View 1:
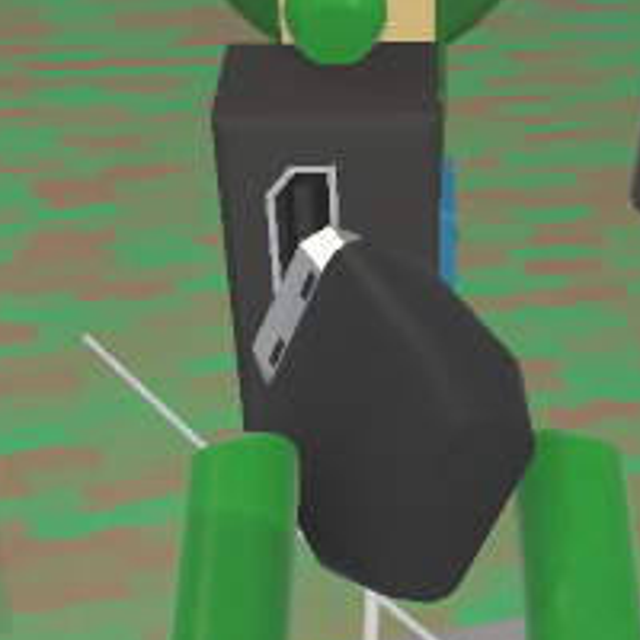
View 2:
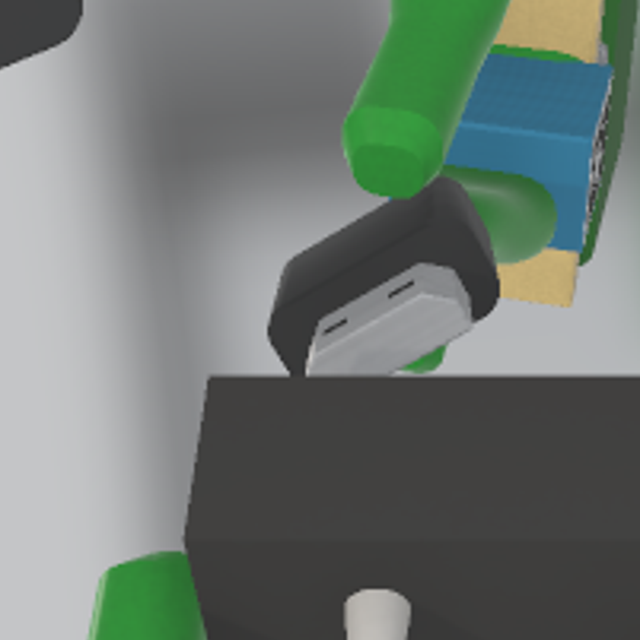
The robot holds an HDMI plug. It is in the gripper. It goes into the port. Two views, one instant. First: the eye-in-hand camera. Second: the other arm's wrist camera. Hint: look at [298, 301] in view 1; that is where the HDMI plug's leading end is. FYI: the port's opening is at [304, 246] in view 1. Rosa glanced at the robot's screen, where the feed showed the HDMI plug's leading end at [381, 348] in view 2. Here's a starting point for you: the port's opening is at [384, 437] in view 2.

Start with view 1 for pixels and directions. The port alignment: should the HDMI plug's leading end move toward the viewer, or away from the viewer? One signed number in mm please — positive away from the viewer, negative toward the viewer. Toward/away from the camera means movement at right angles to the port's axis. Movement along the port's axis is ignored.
0.5
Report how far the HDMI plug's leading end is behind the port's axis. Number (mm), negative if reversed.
-0.5
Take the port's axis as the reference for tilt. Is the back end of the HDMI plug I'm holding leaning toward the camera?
Yes.
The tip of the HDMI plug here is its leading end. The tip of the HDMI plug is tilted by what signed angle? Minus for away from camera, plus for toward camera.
-5.2°
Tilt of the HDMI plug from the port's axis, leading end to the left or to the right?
Left
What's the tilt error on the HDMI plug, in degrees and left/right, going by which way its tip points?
22.5° left
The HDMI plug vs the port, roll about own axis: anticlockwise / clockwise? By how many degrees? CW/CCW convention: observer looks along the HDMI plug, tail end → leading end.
Clockwise, 29.2 degrees
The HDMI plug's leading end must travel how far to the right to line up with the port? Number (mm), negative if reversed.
0.1
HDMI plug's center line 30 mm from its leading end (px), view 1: [451, 511]
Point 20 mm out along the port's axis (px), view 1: [292, 379]
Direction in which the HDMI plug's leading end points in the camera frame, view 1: [-0.39, -0.56, 0.73]
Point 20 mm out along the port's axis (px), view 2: [391, 264]
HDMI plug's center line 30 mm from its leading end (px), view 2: [385, 247]
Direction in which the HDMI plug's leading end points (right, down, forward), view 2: [0.03, 0.50, -0.87]
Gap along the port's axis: 9.7 mm
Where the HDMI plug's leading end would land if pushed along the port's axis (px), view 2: [377, 437]
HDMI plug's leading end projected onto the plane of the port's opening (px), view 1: [303, 241]
